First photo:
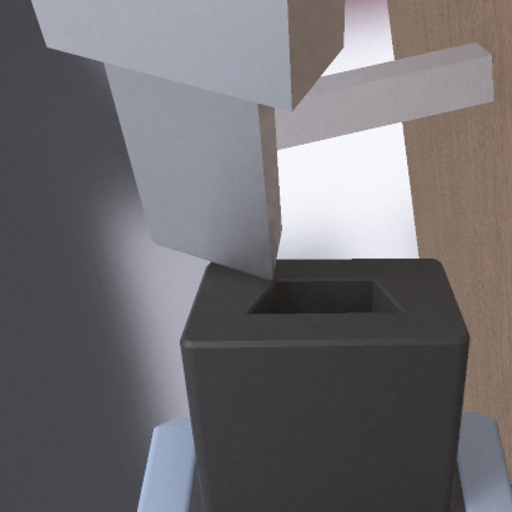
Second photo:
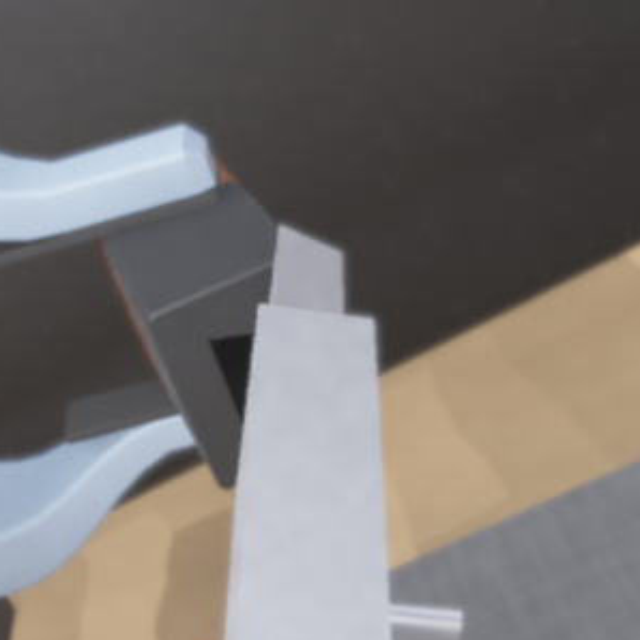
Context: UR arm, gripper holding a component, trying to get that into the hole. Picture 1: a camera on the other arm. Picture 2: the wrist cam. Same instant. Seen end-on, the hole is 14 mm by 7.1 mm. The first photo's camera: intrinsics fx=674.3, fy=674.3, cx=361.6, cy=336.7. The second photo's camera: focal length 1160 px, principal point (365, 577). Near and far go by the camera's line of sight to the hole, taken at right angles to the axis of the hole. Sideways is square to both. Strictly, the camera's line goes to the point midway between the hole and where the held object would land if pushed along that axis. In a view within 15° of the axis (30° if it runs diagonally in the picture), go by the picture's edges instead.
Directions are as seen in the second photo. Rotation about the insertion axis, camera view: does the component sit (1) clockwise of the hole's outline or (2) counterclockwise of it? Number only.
1
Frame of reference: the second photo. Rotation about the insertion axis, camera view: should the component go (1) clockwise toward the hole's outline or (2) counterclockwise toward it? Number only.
2
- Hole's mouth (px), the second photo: (259, 379)
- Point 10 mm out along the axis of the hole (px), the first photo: (324, 193)
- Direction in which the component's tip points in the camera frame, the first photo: [-0.04, 0.62, 0.78]
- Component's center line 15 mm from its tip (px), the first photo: (208, 113)
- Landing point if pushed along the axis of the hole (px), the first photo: (229, 263)
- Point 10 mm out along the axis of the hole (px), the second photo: (289, 424)
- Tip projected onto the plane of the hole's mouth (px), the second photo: (295, 274)
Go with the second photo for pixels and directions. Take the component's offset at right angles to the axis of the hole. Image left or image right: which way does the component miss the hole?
Image right
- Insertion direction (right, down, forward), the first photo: [-0.01, 0.87, 0.50]
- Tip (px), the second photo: (303, 284)
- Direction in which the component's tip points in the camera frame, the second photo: [-0.03, -0.72, 0.70]
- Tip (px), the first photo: (227, 241)
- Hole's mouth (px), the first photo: (325, 294)
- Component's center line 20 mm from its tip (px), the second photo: (301, 400)
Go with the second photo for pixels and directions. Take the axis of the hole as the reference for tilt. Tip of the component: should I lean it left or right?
Left.
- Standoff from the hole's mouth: 2.4 mm
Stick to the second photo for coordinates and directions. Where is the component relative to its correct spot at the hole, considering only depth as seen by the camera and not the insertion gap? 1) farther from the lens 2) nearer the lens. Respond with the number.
2
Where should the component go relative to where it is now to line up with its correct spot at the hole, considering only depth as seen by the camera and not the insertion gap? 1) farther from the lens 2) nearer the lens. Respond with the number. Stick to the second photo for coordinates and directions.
1
